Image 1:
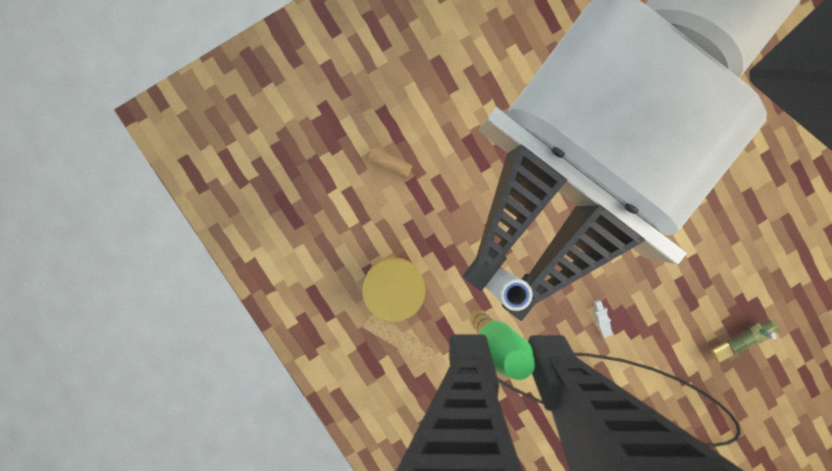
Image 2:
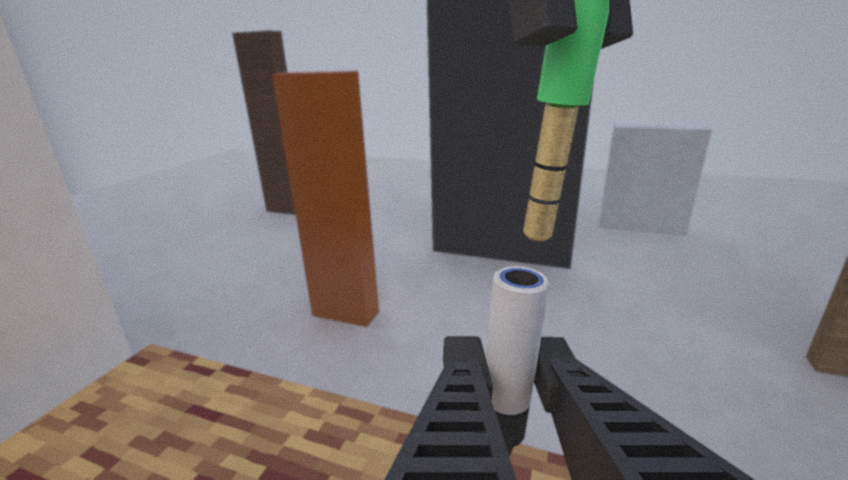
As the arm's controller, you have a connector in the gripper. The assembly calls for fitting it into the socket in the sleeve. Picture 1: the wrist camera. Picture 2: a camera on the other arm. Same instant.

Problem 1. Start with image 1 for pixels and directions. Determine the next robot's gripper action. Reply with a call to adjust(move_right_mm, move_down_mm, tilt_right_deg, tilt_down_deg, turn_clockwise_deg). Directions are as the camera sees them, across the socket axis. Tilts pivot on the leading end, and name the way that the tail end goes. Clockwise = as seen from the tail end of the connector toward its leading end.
adjust(13.8, -7.4, 0, 3, 0)
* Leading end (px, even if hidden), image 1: [478, 318]
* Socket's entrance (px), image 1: [516, 295]
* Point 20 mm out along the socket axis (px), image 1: [533, 307]
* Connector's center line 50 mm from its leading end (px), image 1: [515, 360]
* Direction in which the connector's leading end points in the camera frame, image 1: [0.00, 0.00, 1.00]
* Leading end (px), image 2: [536, 236]
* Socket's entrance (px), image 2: [521, 277]
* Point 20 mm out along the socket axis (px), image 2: [533, 181]
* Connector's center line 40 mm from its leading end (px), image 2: [573, 46]
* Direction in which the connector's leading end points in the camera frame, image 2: [-0.05, 0.90, 0.44]
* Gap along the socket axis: 3.3 mm
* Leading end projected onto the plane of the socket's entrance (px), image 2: [535, 249]
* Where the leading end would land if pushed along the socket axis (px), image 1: [476, 316]
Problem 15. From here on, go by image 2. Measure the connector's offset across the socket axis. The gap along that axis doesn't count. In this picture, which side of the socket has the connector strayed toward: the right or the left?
It has strayed toward the right.
